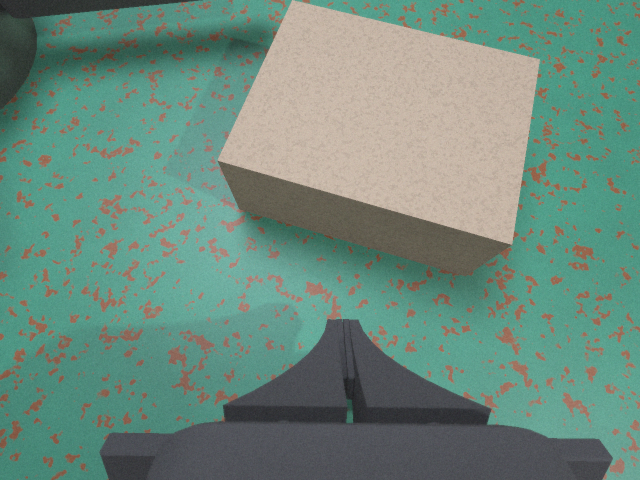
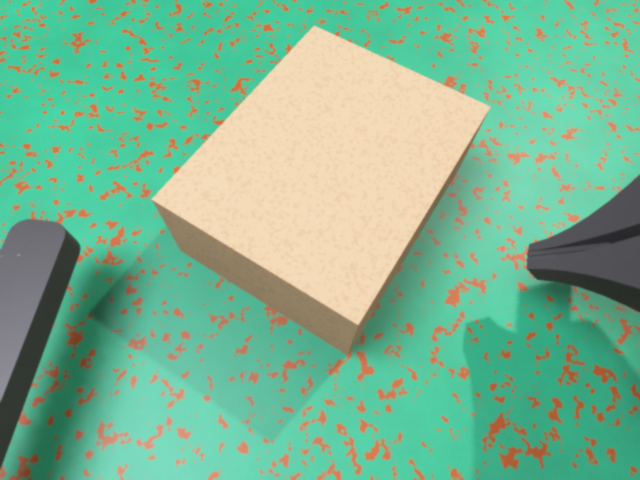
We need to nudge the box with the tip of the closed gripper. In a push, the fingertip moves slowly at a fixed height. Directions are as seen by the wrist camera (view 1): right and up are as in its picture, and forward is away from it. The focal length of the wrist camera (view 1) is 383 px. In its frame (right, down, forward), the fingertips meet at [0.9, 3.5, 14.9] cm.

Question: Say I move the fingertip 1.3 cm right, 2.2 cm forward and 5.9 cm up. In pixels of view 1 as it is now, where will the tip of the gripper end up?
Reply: [368, 184]

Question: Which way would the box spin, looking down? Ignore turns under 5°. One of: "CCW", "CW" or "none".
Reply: none

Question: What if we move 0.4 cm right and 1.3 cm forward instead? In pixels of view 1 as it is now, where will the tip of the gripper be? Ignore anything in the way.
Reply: [349, 321]

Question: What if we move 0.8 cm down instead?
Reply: [342, 348]

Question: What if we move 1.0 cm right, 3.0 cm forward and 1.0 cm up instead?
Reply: [358, 291]
